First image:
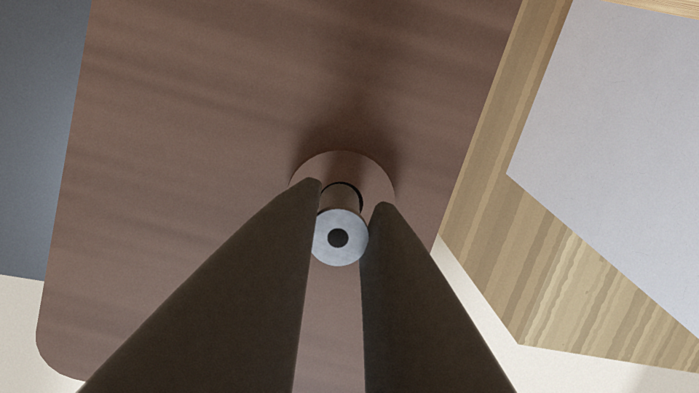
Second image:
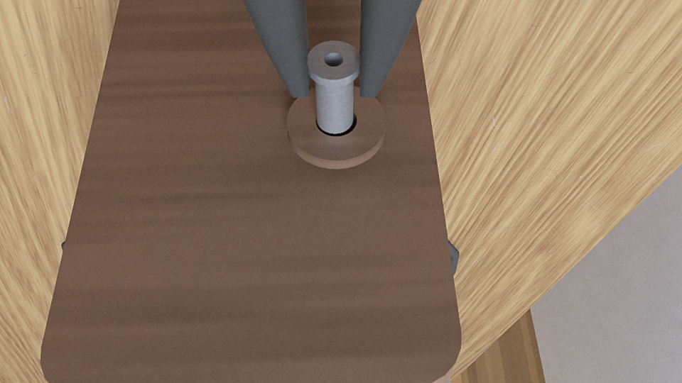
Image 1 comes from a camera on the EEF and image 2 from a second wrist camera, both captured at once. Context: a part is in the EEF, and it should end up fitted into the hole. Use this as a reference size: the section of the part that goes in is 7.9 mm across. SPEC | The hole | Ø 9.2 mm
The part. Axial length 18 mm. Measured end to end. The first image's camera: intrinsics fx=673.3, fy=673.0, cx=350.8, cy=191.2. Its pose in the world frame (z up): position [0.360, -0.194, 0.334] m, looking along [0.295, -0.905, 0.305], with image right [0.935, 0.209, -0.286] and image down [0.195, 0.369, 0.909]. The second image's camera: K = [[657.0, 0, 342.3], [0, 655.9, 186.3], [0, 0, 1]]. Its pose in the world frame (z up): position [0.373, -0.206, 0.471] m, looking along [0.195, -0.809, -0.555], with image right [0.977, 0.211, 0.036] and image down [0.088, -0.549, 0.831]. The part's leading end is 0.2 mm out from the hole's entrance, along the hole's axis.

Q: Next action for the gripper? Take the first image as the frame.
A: It's lined up and straight, so guide it straight in.
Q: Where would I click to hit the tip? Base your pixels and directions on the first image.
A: (339, 202)
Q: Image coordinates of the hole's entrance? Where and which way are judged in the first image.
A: (340, 203)
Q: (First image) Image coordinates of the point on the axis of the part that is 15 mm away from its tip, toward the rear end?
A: (338, 230)
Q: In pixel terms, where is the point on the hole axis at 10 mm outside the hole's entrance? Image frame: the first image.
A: (339, 221)
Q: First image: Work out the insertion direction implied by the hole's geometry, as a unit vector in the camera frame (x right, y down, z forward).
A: [0.00, -0.32, 0.95]
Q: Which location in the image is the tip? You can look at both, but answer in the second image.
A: (335, 119)
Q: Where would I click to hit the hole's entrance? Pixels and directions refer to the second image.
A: (336, 120)
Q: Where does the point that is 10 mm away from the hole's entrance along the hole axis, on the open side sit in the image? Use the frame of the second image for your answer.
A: (335, 89)
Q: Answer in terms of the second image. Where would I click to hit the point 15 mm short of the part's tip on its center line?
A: (334, 71)
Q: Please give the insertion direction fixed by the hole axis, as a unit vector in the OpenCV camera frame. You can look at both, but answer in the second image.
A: [0.00, 0.55, 0.83]
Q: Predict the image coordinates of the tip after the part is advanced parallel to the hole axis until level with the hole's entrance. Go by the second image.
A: (335, 119)
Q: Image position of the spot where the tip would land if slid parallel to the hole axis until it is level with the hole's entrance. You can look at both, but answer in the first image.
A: (339, 202)
